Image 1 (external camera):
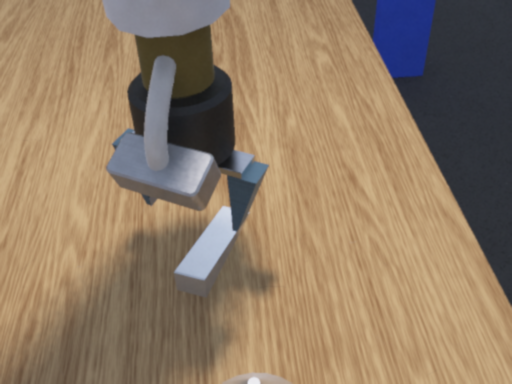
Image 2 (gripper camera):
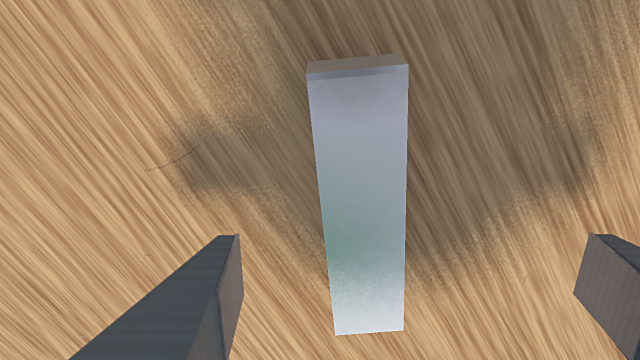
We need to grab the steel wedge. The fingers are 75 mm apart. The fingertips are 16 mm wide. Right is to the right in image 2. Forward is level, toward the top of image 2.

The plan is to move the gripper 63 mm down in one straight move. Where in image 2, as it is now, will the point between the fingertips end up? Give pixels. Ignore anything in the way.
[376, 162]

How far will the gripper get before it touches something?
About 59 mm

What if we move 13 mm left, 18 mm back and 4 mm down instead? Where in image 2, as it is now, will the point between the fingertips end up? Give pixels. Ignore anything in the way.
[350, 318]

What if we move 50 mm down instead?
[381, 177]

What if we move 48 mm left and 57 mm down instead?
[238, 169]

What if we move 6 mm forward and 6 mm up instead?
[419, 254]

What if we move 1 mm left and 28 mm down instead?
[388, 207]

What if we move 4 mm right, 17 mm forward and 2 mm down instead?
[437, 190]

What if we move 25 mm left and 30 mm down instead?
[301, 203]
